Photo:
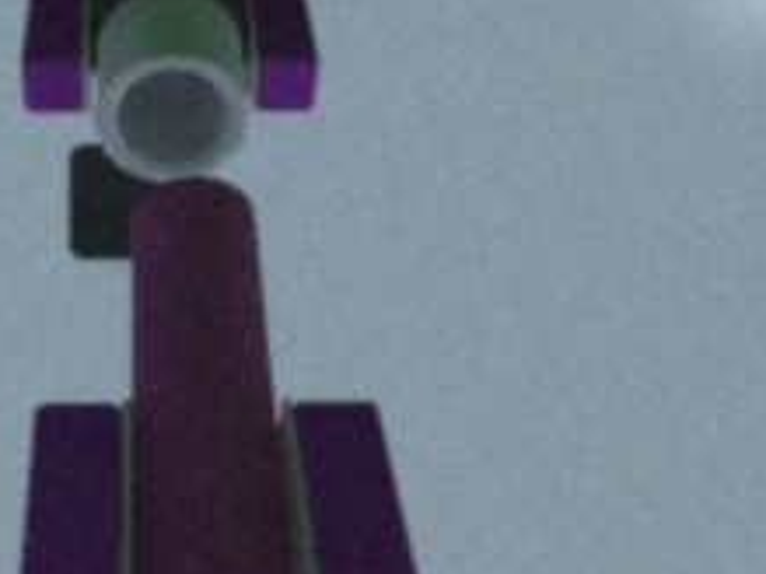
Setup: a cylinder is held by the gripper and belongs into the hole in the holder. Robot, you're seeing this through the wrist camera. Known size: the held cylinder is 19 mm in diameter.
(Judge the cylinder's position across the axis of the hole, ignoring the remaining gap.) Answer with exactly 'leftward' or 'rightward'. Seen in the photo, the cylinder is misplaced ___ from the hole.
rightward
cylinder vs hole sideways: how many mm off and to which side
3 mm, right
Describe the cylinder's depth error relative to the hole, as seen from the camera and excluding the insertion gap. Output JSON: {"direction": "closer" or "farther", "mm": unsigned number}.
{"direction": "closer", "mm": 1}
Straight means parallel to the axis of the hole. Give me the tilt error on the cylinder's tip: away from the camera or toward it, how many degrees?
Toward the camera, 4°
